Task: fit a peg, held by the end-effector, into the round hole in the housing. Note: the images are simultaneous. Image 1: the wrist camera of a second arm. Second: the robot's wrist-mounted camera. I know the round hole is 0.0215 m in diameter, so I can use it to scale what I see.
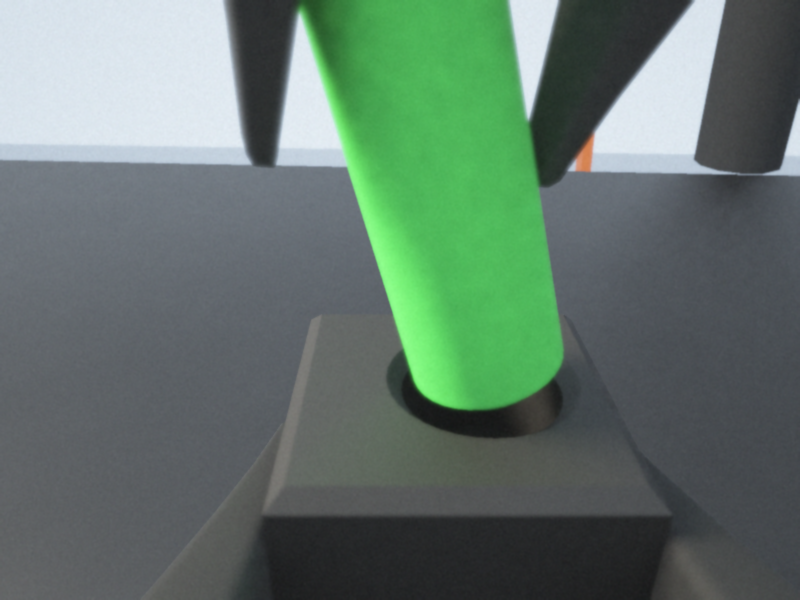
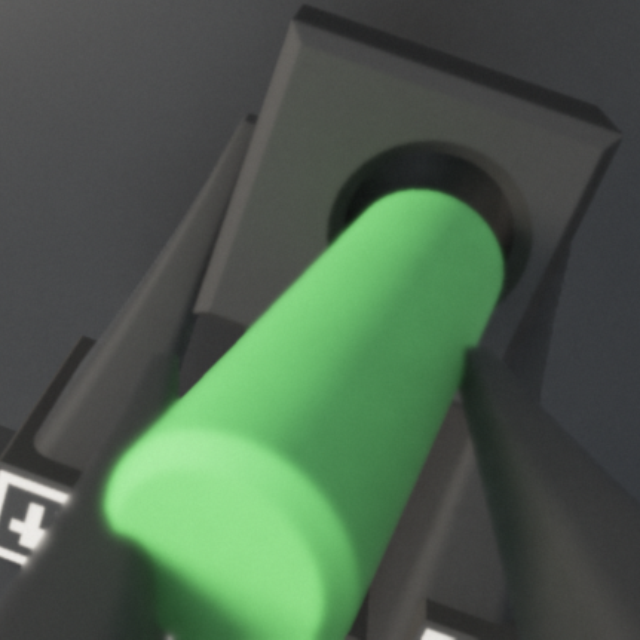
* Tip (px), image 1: (488, 368)
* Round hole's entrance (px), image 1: (482, 377)
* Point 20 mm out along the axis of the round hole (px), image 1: (492, 235)
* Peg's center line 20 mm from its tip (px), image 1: (456, 230)
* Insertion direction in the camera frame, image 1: [0.00, 0.89, 0.46]
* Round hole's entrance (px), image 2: (428, 238)
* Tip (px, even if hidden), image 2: (426, 259)
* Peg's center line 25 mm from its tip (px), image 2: (369, 344)
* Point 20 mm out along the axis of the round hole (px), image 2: (434, 306)
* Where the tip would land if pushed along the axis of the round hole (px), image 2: (426, 252)
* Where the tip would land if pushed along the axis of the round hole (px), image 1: (487, 385)
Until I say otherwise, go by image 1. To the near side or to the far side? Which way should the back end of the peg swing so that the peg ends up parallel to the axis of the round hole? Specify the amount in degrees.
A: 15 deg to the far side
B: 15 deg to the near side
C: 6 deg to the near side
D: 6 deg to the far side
D
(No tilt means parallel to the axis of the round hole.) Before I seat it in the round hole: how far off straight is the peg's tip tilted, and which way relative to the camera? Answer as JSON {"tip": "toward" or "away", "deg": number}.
{"tip": "away", "deg": 6}
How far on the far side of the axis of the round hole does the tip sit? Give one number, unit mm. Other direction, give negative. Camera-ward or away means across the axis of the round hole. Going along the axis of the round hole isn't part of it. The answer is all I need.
-1.8
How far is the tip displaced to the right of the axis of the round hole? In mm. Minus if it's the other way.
0.8
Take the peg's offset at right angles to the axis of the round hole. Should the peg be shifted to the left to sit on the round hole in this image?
Yes
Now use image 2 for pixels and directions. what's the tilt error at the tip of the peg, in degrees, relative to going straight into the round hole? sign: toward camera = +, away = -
-3°
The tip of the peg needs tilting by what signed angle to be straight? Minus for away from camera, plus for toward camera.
+3°
